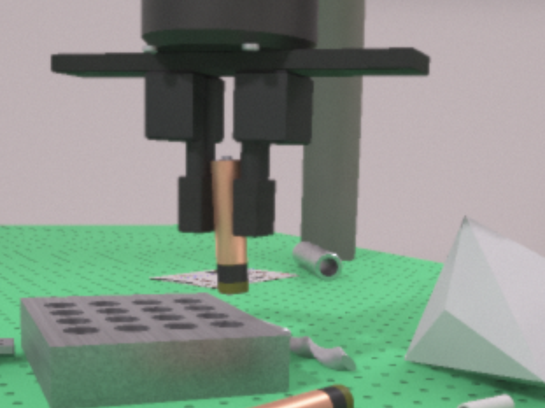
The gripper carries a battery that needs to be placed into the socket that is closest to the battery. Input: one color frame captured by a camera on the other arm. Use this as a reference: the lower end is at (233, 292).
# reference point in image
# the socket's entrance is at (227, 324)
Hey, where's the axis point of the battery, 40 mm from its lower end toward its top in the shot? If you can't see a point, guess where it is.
(227, 172)
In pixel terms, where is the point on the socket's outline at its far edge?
(227, 320)
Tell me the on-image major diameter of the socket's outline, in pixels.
35 px
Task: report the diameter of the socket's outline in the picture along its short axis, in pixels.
7 px
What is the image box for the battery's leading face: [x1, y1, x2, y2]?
[218, 289, 248, 294]
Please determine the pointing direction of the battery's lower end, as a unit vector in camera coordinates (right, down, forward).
[0.03, 0.98, 0.21]
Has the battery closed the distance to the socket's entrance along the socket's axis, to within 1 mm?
no
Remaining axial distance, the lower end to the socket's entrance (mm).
10 mm
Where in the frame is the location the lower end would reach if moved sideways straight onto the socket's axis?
(227, 293)
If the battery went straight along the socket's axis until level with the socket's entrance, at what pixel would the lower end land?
(232, 322)
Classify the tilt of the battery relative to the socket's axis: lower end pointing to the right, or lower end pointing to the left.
right
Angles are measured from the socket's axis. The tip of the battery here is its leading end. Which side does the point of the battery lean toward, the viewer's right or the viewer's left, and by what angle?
The viewer's right, 4°
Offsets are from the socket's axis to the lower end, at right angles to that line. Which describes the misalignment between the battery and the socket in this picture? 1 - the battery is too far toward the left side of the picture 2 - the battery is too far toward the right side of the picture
2
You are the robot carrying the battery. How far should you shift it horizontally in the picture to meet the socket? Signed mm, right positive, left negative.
-2 mm
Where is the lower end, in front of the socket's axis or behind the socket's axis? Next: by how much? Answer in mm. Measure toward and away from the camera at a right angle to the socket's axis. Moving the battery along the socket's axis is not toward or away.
Hard to tell from this view: somewhere between 2 mm behind and 15 mm behind. A closer look or another angle would help.
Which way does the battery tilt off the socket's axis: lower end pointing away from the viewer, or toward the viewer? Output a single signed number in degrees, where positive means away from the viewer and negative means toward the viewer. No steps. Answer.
1
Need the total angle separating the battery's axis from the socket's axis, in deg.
4 deg
